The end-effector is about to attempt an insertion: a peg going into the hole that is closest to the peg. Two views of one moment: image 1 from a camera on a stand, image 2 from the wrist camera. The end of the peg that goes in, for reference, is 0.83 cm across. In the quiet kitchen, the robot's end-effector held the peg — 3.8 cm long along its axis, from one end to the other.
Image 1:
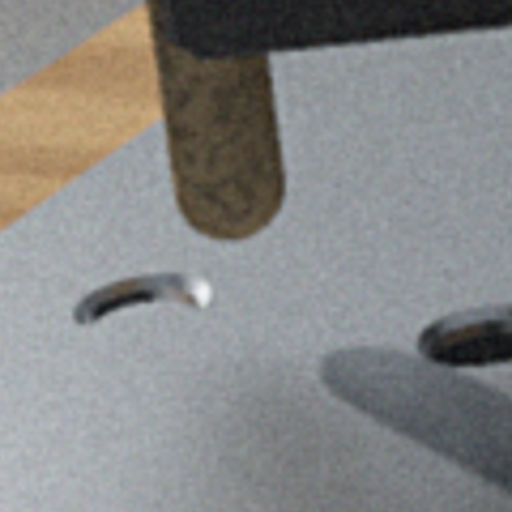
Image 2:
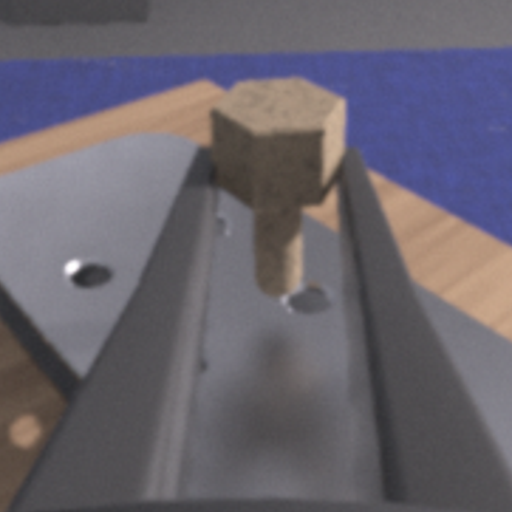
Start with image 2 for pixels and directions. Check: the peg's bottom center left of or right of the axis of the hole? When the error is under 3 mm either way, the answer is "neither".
Left

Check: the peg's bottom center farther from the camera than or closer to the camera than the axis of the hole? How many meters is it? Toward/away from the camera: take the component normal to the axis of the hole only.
Closer, 0.006 m
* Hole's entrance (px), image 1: [141, 302]
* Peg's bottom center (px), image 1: [236, 235]
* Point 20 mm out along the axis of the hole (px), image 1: [104, 56]
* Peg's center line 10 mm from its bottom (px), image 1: [219, 111]
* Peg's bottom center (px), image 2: [277, 292]
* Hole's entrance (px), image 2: [308, 296]
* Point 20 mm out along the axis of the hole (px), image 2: [311, 208]
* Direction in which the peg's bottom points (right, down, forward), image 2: [0.01, 0.92, 0.39]
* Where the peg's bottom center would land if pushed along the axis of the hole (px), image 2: [276, 317]
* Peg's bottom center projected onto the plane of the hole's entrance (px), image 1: [246, 306]

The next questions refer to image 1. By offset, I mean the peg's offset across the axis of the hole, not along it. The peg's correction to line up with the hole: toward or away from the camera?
Away

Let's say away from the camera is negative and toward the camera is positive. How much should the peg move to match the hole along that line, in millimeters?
-4 mm
